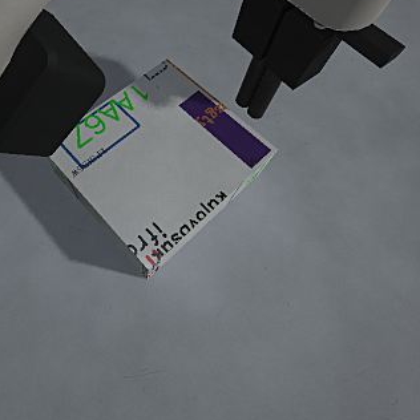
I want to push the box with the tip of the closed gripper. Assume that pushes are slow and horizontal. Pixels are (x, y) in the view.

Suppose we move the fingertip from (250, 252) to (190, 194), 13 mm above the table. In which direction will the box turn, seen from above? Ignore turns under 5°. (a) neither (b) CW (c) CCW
a
